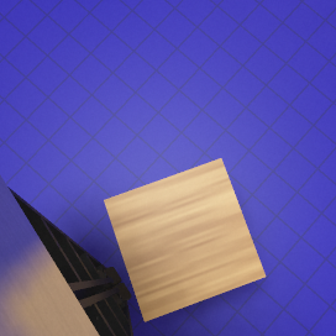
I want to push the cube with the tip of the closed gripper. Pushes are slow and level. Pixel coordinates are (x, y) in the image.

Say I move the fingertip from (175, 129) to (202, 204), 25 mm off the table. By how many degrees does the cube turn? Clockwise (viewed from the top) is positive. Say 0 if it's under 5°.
14
